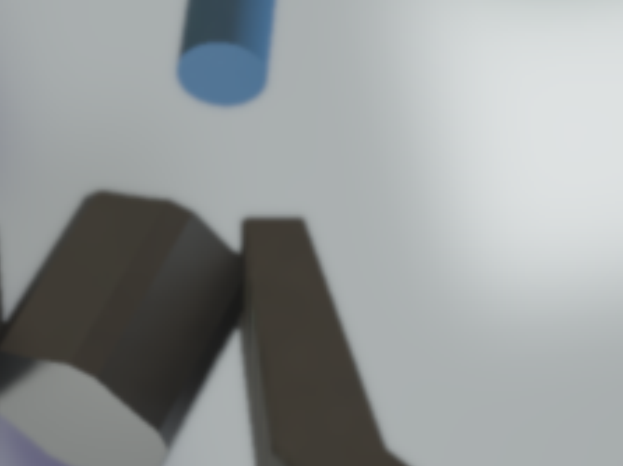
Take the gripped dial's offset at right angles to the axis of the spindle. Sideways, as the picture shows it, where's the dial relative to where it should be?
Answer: Too far left
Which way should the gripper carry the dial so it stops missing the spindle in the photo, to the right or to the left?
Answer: It should carry it to the right.
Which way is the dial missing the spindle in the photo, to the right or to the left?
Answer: It's missing it to the left.
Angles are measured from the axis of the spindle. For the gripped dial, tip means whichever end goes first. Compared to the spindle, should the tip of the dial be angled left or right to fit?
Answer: Left.
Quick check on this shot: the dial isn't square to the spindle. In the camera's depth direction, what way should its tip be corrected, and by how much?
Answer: Away from the camera, 2°
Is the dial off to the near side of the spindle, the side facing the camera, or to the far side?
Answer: far
